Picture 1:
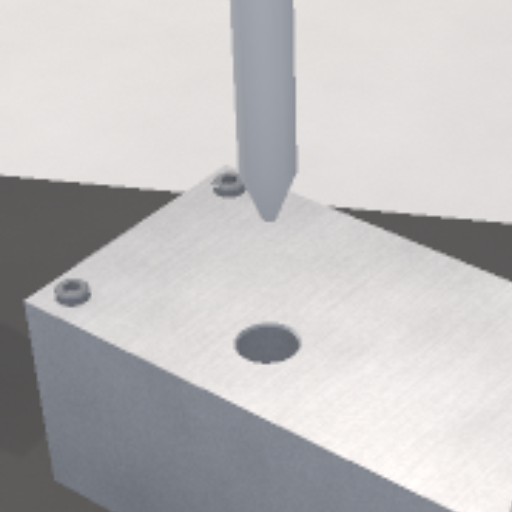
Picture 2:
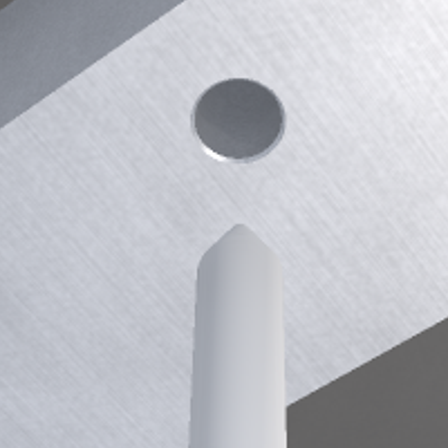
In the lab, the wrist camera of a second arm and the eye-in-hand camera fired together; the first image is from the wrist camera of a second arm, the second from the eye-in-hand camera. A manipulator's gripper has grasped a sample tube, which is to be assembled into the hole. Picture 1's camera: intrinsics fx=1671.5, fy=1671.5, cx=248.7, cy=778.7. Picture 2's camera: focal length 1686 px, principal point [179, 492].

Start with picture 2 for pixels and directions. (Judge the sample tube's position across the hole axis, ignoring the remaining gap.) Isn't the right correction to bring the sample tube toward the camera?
Yes
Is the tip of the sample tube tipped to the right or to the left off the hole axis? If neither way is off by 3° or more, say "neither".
neither
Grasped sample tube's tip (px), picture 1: [269, 218]
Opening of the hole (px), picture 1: [267, 342]
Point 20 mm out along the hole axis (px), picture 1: [263, 226]
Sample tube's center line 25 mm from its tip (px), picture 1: [263, 49]
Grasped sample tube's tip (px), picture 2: [240, 232]
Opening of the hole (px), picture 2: [238, 121]
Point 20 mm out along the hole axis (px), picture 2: [236, 219]
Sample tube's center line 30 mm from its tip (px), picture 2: [237, 420]
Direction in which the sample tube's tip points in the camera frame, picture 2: [0.03, -0.65, 0.76]
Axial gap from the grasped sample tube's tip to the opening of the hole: 20.8 mm
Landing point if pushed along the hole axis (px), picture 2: [241, 130]
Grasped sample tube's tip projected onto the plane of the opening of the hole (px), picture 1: [273, 340]
